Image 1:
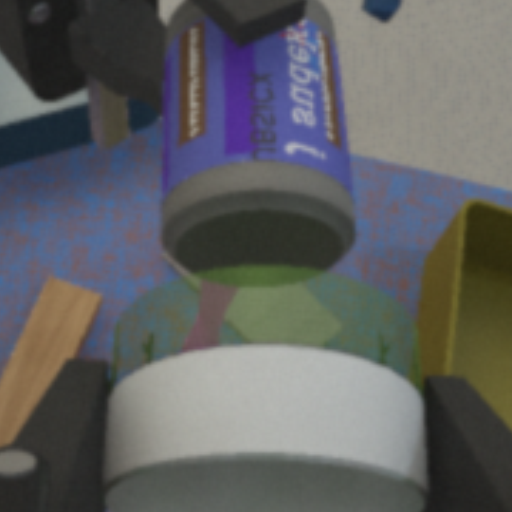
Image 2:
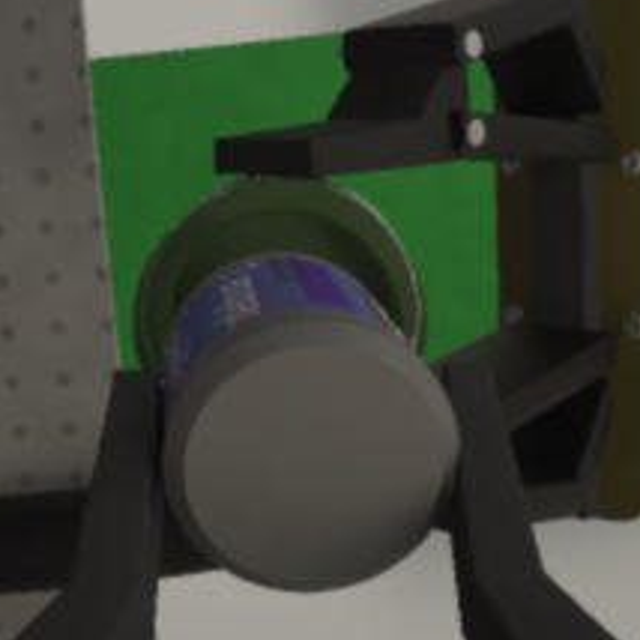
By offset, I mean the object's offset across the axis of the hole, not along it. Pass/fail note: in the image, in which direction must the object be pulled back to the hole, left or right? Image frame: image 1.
Right
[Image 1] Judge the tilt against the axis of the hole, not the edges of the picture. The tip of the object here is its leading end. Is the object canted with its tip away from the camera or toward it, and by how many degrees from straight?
Tip away from the camera, 6°
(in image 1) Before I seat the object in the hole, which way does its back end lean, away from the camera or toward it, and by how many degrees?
Toward the camera, by 6 degrees.
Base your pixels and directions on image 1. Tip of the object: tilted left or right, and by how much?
Right by 2°
